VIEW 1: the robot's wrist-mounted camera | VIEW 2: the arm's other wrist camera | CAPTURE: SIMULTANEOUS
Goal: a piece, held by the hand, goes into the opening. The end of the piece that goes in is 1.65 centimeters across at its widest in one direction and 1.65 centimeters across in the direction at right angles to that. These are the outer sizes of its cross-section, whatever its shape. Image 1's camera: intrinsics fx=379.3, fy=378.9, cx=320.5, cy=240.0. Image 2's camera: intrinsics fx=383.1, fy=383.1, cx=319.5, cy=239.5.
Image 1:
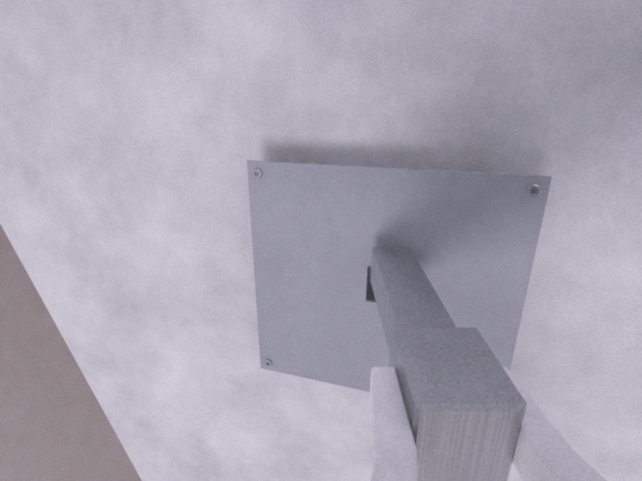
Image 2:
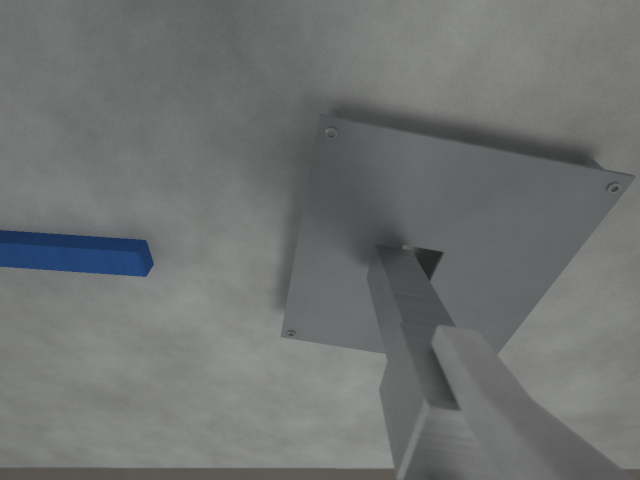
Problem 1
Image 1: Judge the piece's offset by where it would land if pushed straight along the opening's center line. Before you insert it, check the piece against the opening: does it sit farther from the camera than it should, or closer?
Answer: Closer

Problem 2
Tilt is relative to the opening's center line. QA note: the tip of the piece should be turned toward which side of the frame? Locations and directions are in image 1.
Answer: Right

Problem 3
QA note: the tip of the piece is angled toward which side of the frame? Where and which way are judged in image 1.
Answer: Left
